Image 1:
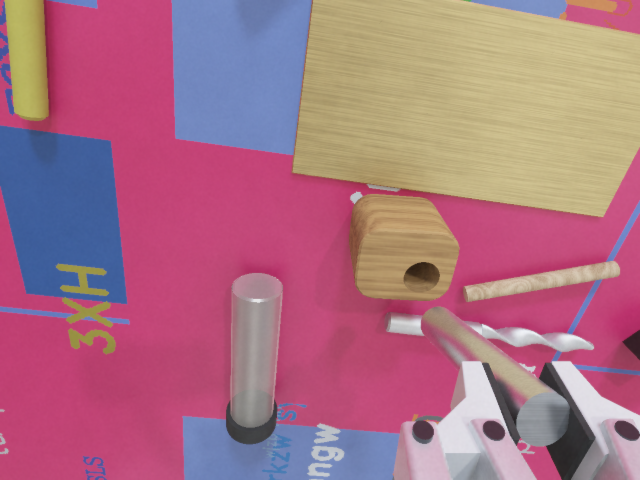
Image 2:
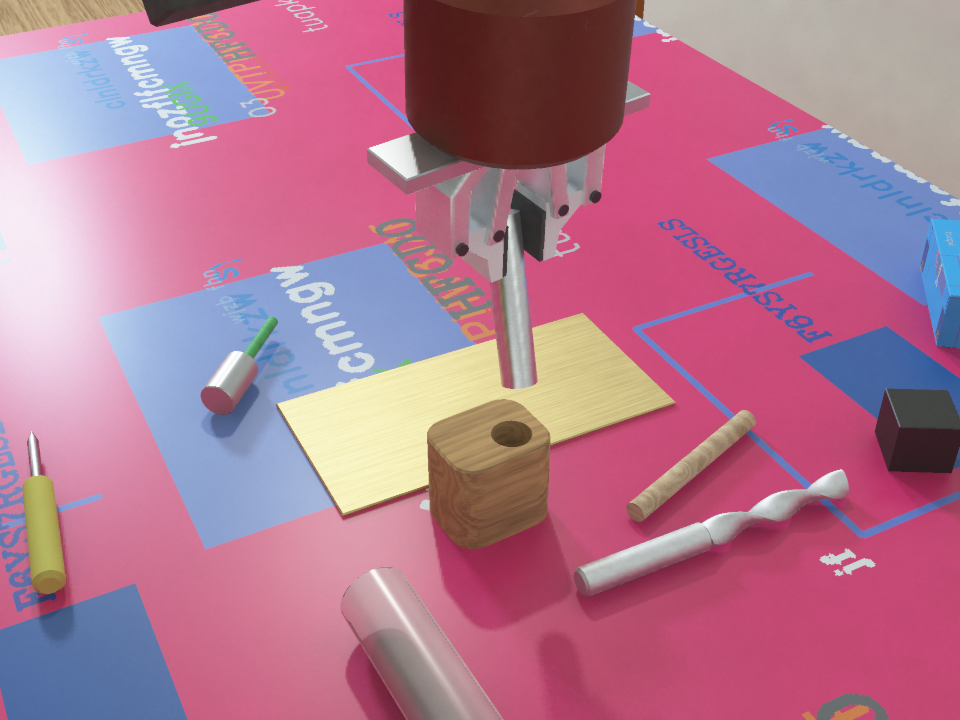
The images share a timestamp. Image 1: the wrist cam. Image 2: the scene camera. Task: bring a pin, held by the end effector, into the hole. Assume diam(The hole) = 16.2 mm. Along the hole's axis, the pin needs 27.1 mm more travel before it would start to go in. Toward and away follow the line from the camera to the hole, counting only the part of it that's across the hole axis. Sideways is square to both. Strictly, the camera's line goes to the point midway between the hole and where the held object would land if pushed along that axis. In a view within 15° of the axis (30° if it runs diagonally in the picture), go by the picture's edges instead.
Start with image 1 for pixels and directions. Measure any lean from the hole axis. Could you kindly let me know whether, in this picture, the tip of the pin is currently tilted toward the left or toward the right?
The tip is tilted toward the left.
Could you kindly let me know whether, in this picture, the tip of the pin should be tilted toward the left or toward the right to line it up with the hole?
The tip should be tilted toward the right.
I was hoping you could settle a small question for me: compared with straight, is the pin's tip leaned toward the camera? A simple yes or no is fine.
No
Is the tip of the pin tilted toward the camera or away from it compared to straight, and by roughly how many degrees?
Away from the camera, 15°
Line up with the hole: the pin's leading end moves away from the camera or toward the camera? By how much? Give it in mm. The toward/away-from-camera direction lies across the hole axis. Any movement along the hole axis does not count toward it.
toward, 3.6 mm
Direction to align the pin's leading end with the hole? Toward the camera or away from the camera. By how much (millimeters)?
toward, 3.6 mm
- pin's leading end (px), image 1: (437, 323)
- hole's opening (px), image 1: (421, 277)
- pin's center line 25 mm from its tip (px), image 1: (466, 349)
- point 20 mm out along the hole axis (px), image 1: (432, 304)
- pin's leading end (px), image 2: (519, 382)
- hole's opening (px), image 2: (511, 433)
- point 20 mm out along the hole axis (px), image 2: (512, 393)
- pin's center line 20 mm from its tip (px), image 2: (513, 331)
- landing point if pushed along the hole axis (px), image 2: (518, 438)
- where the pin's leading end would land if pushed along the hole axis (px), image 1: (421, 284)
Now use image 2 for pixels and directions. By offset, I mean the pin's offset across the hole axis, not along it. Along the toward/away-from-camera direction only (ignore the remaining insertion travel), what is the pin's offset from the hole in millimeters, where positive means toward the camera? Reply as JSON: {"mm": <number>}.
{"mm": 2.6}
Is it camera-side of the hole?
Yes.
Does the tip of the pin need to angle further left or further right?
Further left
